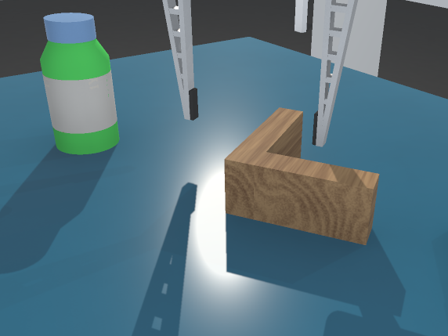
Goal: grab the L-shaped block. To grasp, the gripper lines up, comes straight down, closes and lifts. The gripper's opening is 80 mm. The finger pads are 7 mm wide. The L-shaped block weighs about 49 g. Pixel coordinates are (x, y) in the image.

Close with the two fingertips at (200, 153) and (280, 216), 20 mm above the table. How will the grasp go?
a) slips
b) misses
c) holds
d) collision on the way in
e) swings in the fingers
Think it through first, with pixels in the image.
Way in: clear.
The fingers overlap it by 14 mm from their tips.
They meet a corner or a slope.
That's too steep for friction to hold.
Answer: a
